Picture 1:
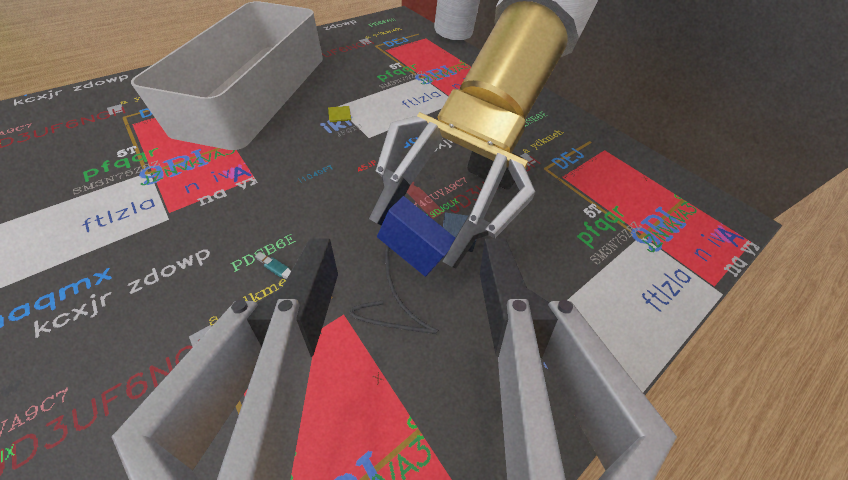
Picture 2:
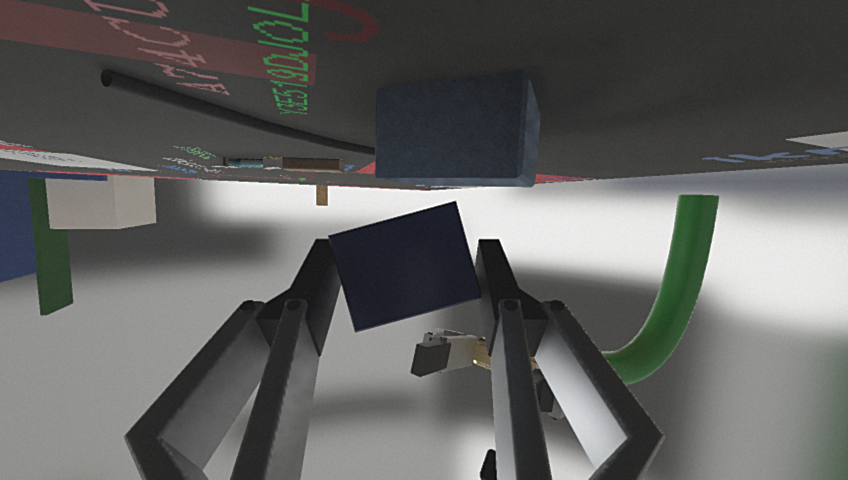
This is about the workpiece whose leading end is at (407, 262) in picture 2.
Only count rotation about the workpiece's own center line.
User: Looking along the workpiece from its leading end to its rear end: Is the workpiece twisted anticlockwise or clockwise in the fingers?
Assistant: clockwise
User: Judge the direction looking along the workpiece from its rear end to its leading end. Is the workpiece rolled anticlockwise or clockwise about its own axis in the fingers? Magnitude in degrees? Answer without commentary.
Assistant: anticlockwise, 15.4 deg
